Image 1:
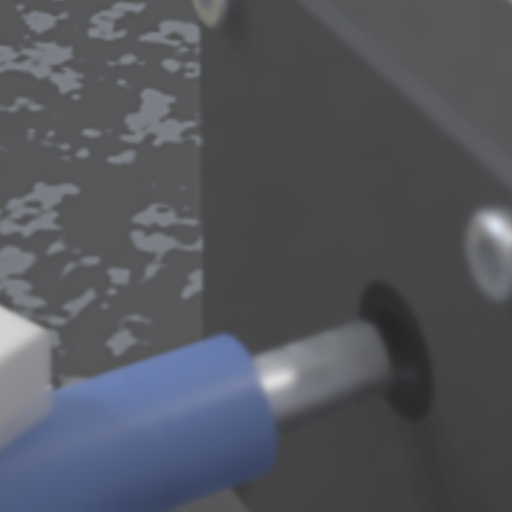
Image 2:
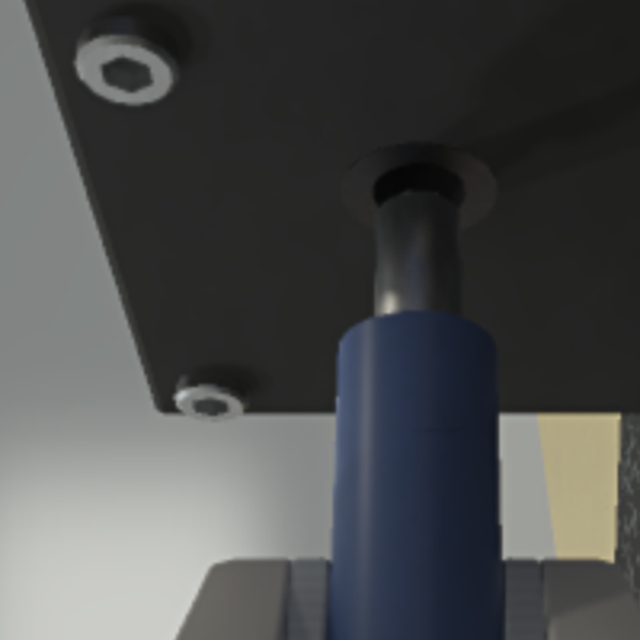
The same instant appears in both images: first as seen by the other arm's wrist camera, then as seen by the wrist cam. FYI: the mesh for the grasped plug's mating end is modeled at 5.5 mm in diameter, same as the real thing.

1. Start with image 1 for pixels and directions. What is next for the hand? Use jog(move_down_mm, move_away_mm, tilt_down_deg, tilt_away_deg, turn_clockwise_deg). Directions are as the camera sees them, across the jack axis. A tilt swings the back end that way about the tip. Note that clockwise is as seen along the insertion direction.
jog(0.0, 0.0, 0, 0, 0)
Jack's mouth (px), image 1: [395, 350]
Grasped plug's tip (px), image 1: [380, 355]
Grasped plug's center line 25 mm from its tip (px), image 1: [50, 473]
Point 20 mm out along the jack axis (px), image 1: [138, 443]
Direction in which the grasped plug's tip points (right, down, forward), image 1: [0.83, -0.19, 0.52]
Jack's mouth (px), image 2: [419, 192]
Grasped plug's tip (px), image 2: [418, 207]
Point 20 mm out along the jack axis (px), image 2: [419, 466]
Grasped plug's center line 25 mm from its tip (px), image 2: [416, 564]
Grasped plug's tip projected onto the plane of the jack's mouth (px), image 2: [418, 192]
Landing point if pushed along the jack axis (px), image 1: [395, 350]
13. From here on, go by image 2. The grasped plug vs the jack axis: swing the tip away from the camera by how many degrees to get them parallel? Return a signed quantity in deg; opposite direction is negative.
0
